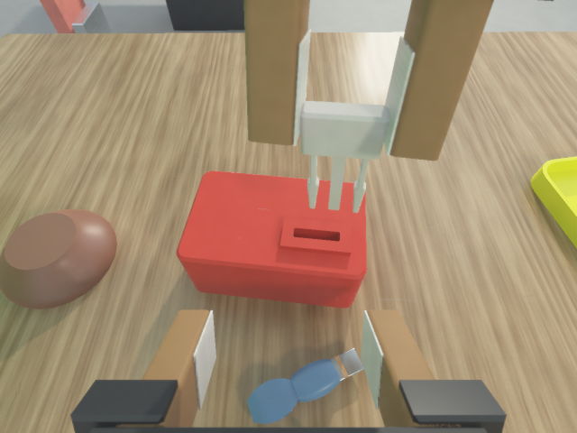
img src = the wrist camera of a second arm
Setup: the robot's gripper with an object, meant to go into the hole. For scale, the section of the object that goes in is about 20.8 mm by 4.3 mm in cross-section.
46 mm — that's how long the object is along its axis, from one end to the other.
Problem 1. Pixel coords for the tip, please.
[333, 206]

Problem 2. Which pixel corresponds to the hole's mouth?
[316, 234]

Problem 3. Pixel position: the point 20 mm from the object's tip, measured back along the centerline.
[337, 171]

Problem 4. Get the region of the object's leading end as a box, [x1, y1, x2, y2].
[309, 199, 358, 212]

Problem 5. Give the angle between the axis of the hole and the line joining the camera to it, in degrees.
32

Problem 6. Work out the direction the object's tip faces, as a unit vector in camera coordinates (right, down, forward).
[0.05, 0.57, 0.82]

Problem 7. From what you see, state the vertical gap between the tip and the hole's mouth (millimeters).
27.3

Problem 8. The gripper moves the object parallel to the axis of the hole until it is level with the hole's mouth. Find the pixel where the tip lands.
[327, 241]

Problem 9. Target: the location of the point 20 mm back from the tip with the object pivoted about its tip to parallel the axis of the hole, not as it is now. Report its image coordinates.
[340, 171]

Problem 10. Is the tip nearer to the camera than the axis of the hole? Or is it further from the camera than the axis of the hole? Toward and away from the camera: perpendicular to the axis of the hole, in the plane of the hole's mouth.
nearer

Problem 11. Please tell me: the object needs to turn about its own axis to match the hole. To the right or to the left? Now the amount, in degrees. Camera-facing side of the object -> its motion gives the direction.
2 degrees right

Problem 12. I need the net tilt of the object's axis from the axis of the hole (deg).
2
